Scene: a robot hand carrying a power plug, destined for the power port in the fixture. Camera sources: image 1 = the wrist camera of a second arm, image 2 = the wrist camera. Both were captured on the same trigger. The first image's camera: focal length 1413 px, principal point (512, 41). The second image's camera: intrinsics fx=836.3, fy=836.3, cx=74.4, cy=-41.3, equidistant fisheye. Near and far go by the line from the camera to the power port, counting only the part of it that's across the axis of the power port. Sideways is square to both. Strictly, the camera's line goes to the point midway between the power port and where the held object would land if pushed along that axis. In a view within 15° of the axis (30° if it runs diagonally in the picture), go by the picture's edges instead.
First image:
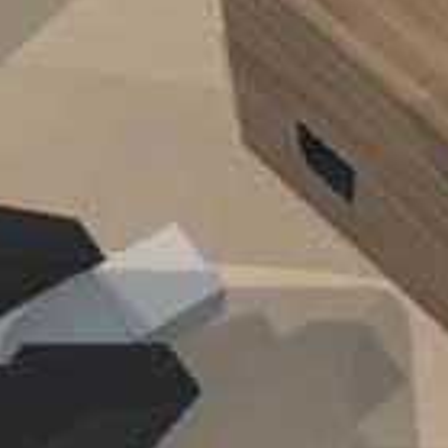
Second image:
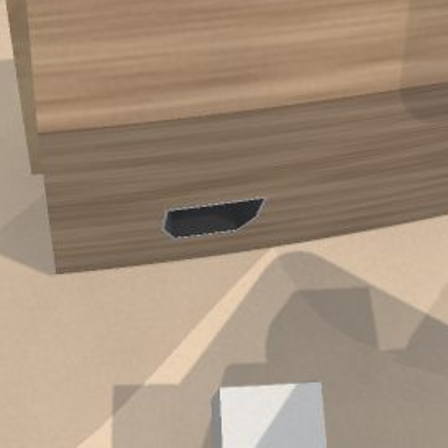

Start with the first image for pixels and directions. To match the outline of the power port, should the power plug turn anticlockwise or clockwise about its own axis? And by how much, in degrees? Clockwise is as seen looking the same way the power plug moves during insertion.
2 degrees anticlockwise
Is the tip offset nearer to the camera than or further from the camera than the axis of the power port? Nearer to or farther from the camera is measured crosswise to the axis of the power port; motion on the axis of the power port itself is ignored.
nearer
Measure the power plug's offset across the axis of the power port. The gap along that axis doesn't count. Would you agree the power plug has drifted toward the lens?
Yes
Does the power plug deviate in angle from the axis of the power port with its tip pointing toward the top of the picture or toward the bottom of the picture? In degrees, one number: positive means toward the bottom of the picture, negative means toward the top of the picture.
7
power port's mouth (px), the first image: (327, 165)
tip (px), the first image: (202, 273)
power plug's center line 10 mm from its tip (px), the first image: (141, 309)
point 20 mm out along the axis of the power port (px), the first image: (226, 243)
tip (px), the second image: (261, 393)
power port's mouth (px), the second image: (211, 219)
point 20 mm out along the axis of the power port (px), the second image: (235, 354)
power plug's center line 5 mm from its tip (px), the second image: (263, 429)
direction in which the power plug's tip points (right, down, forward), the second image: [0.01, -0.75, 0.67]
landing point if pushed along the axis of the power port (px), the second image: (227, 214)
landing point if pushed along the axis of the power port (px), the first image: (336, 169)
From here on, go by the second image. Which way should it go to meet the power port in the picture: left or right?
Left
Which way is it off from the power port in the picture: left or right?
Right
